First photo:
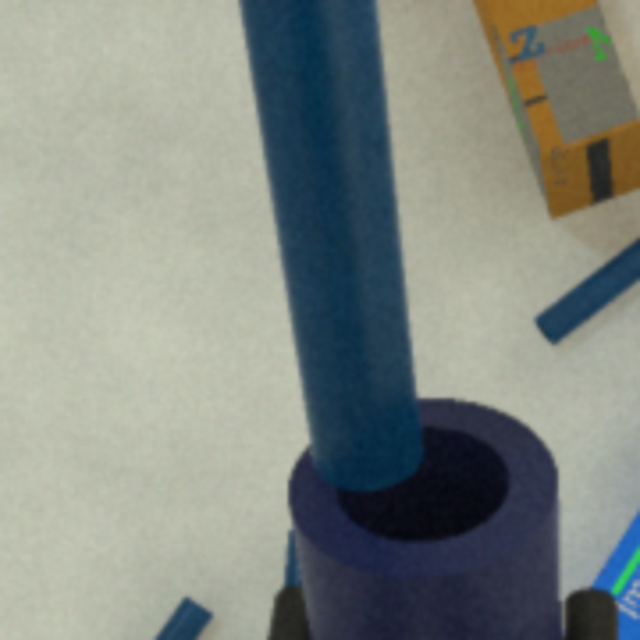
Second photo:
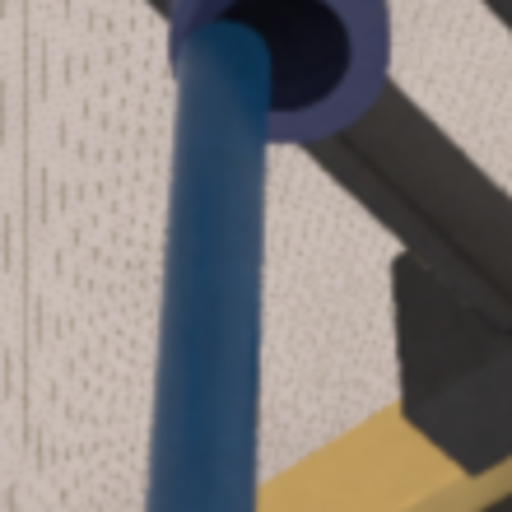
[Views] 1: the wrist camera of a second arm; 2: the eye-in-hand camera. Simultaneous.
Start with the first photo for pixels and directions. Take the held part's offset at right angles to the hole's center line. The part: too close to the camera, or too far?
Too far
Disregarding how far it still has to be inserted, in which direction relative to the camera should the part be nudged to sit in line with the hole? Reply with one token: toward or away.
toward
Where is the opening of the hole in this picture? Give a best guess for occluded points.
(423, 483)
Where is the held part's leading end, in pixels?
(367, 454)
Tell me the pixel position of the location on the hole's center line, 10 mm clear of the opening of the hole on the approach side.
(409, 342)
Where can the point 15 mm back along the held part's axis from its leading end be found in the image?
(338, 233)
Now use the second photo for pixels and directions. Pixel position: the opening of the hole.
(279, 51)
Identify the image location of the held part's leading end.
(223, 62)
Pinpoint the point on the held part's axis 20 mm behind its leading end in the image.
(214, 240)
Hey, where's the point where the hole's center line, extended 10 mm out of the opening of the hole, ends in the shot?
(278, 135)
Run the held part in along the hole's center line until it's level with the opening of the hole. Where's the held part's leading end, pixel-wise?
(224, 59)
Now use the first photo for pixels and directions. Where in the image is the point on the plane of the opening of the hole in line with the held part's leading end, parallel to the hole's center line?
(368, 459)
